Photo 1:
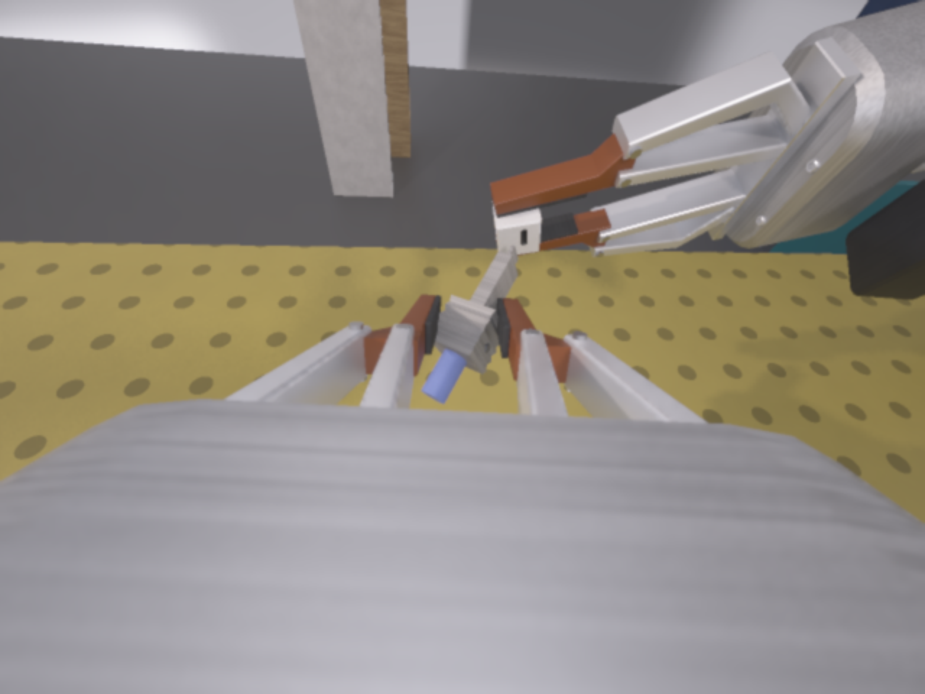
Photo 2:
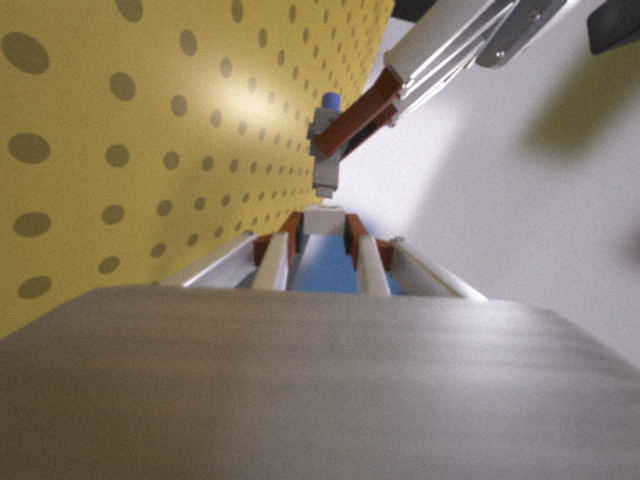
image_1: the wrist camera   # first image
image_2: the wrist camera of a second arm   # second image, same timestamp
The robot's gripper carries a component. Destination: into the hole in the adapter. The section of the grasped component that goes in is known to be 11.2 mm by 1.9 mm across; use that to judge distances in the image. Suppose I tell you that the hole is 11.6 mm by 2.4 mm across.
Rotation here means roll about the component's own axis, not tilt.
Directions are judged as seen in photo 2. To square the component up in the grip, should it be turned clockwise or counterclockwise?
counterclockwise

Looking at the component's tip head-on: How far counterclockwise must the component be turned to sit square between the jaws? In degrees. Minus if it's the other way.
19

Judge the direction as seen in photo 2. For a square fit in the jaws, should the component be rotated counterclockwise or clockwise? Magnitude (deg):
counterclockwise, 19 deg

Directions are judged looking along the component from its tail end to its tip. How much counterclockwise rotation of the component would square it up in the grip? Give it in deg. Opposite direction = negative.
-19
